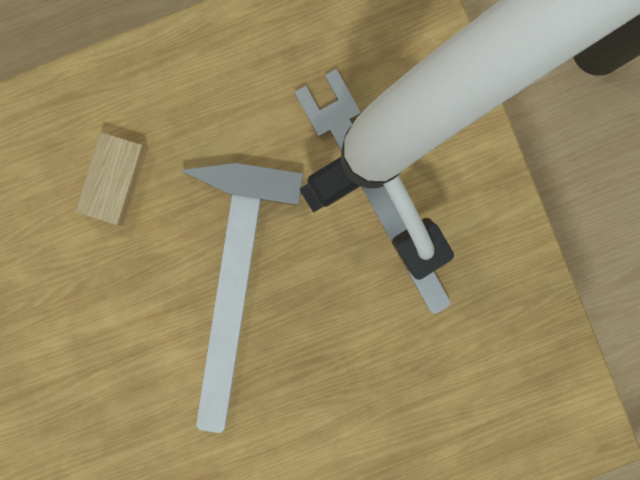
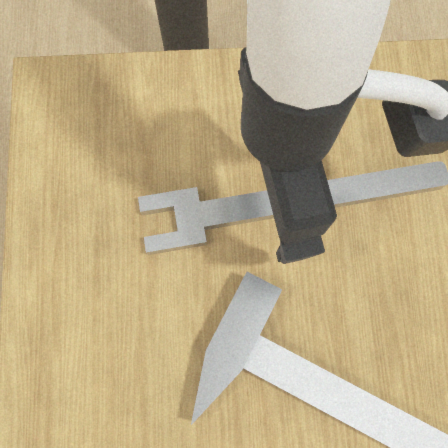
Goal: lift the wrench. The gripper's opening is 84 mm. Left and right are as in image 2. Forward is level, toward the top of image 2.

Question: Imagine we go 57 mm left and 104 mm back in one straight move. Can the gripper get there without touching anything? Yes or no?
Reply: No
